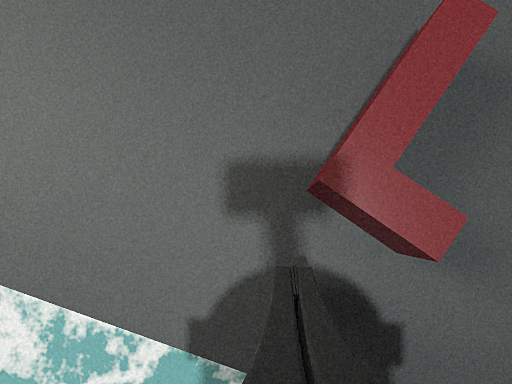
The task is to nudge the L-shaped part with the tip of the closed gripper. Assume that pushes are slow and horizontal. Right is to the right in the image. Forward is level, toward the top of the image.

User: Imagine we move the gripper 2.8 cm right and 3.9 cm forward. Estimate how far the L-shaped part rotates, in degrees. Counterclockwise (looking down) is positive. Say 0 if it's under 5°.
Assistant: 0

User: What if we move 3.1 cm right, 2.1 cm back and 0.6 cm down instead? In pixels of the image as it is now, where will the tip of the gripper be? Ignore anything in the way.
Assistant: (373, 335)
